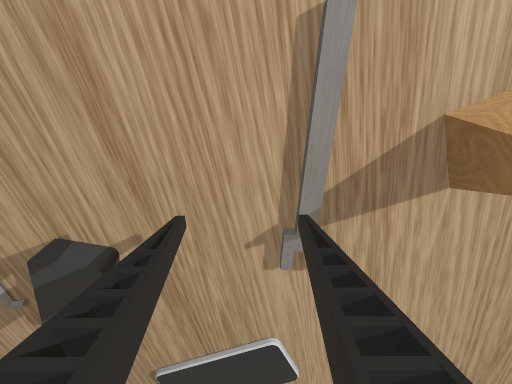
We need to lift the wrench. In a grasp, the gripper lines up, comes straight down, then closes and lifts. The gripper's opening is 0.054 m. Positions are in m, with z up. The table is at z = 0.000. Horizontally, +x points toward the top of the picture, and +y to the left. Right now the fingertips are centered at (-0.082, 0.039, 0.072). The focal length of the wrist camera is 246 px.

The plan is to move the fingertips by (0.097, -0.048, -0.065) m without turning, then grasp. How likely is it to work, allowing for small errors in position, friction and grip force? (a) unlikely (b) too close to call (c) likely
b

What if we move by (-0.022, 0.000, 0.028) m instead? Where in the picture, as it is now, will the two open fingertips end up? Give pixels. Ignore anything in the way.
(175, 302) and (304, 301)

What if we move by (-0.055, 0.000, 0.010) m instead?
(193, 317) and (293, 316)
